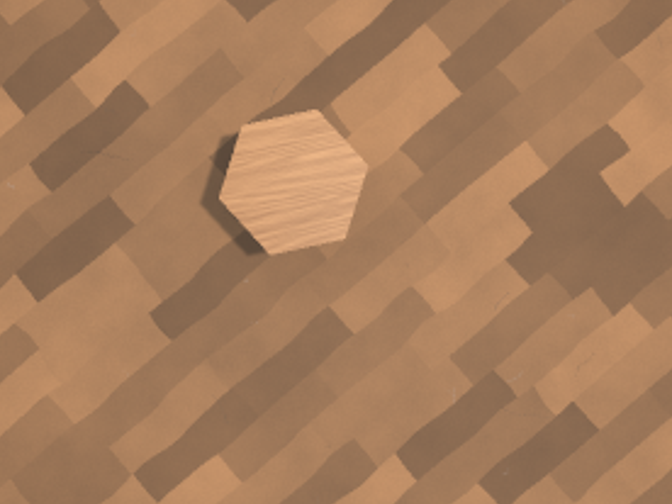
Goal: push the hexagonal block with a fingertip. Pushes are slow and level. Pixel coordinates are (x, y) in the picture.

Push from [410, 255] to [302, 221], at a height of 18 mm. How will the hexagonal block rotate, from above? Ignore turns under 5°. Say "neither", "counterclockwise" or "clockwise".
clockwise
